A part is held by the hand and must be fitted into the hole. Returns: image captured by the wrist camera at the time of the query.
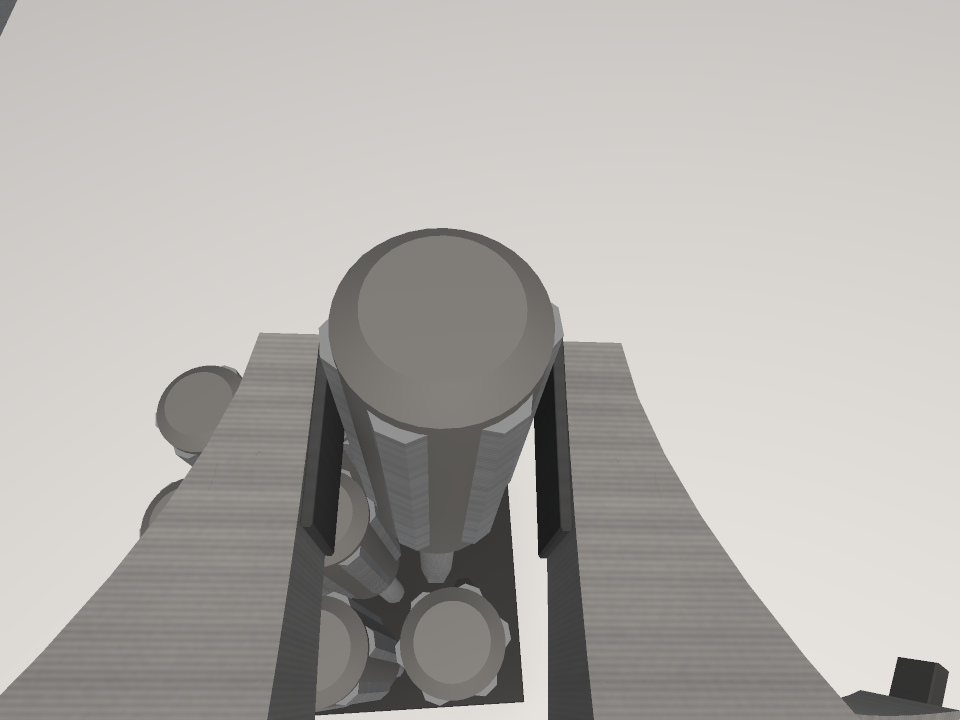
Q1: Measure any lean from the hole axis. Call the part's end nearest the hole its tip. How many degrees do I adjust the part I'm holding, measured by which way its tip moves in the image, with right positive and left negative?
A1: 4°
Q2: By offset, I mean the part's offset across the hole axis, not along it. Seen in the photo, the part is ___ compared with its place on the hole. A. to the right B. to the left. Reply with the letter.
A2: B
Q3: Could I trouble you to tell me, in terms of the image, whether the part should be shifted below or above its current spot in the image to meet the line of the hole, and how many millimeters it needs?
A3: Above, 5 mm
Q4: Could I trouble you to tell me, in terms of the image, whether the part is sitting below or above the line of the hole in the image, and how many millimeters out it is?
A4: Below, 5 mm
